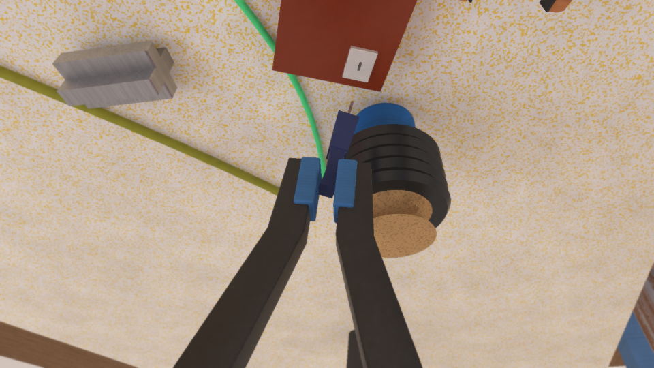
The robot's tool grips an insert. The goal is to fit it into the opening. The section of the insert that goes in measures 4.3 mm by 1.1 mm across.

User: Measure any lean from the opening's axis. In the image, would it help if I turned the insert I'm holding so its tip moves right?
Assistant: No
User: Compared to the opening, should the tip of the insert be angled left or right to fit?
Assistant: Left.
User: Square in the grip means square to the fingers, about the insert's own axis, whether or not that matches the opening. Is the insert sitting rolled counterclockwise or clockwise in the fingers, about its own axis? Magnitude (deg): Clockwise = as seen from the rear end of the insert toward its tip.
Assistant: Unclear from this view: probably between 36° clockwise and 7° clockwise. I'd look again from closer, or from another side.
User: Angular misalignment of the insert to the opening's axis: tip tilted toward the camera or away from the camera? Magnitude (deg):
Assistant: 3° toward
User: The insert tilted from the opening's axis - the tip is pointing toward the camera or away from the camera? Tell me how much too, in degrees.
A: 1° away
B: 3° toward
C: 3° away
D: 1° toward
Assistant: B
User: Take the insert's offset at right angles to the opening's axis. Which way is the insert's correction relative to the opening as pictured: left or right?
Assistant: Right
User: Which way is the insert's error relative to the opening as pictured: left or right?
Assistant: Left
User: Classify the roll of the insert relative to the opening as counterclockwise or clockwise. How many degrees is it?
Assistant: Unclear from this view: somewhere between 14° clockwise and 15° counterclockwise. A closer look or another angle would help.
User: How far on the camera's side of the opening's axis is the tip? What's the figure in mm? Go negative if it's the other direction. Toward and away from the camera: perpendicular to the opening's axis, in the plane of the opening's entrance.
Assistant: -1
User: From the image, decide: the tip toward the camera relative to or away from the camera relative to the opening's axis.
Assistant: away
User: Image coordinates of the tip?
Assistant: (351, 104)
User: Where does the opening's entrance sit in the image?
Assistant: (359, 66)
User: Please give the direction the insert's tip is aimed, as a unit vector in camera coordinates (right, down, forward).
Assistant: [0.23, -0.79, 0.56]
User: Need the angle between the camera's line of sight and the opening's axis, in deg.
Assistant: 33
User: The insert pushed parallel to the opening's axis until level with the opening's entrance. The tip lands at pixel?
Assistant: (350, 69)
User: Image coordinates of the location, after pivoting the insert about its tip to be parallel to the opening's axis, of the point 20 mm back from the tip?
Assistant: (352, 137)
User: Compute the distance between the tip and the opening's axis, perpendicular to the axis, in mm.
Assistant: 5
